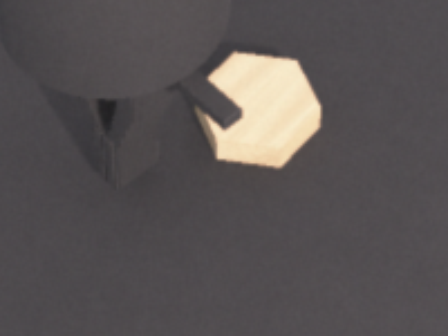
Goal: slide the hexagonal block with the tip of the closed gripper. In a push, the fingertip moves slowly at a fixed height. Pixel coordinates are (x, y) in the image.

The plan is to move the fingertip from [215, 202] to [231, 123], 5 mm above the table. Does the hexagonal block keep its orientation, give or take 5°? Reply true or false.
false
